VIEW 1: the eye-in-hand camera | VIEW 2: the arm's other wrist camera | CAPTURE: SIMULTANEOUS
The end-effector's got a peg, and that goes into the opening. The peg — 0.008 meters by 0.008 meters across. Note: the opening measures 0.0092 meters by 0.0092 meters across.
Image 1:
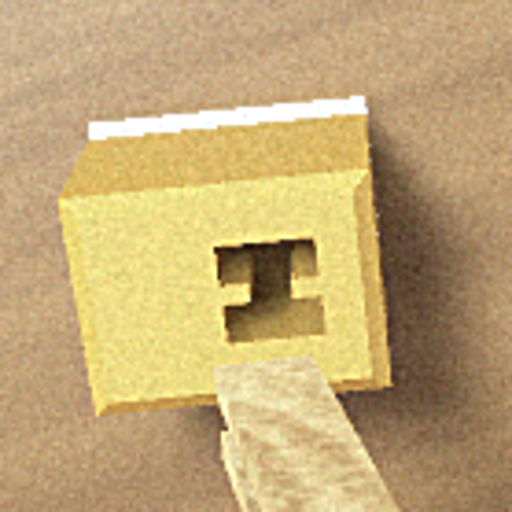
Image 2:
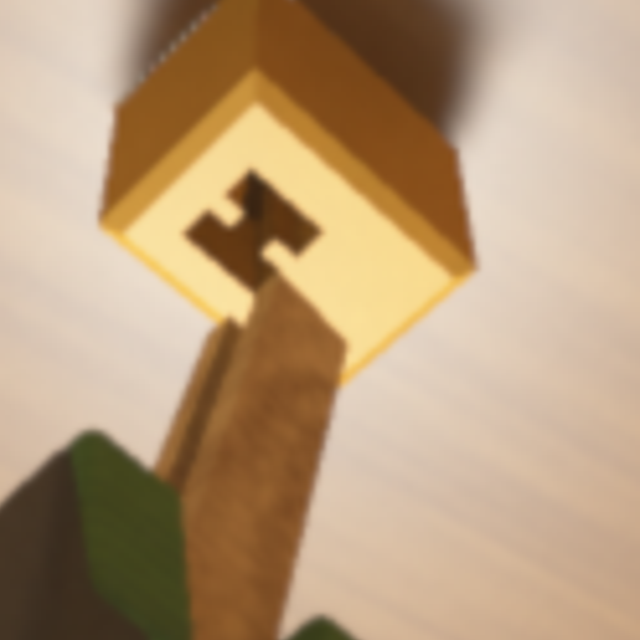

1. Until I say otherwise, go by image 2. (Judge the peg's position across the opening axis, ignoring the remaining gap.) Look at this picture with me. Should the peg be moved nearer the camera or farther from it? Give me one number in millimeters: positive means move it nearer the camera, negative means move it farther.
-2.3 mm

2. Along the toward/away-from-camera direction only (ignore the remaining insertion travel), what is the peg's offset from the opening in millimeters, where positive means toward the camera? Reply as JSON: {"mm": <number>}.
{"mm": 2.3}

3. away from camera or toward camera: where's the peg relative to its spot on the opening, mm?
toward camera, 2.3 mm

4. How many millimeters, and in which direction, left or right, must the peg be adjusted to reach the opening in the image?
2.2 mm, left

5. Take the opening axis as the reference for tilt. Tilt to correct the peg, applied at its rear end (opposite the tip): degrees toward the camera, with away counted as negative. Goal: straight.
-7°

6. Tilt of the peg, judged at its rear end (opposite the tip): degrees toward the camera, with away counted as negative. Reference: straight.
7°

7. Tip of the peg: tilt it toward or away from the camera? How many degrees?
Toward, 7°

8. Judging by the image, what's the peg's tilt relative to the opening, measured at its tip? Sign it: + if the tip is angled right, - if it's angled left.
7°

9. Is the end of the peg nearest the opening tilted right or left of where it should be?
right

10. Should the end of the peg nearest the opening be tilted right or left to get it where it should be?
left
